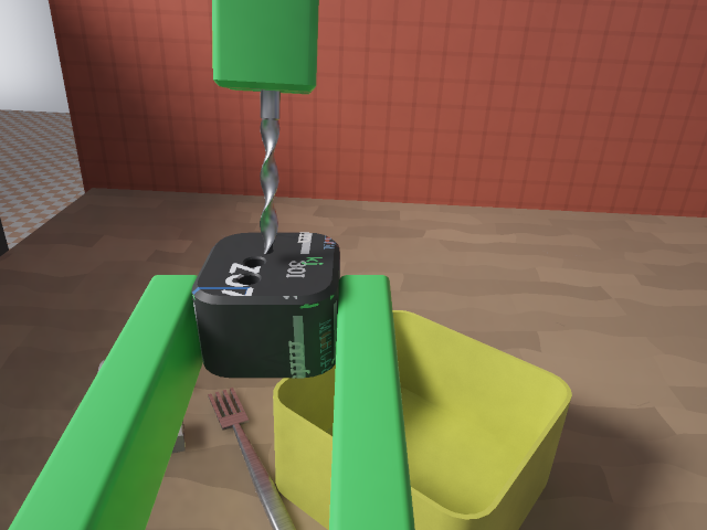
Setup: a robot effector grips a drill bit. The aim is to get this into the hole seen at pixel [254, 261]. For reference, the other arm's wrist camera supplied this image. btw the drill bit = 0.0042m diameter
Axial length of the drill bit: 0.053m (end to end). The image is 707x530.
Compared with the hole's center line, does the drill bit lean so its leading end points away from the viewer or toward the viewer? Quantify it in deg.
Toward, 11.3°
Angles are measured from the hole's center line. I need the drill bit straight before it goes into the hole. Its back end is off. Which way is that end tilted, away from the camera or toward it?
Away from the camera.
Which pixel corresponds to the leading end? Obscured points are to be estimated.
(268, 252)
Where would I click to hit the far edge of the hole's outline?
(254, 257)
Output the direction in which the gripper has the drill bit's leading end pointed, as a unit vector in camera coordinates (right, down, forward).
[-0.05, 0.96, 0.27]
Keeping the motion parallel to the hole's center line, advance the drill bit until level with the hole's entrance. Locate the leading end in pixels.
(269, 260)
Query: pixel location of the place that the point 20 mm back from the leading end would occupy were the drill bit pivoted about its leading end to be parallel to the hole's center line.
(261, 166)
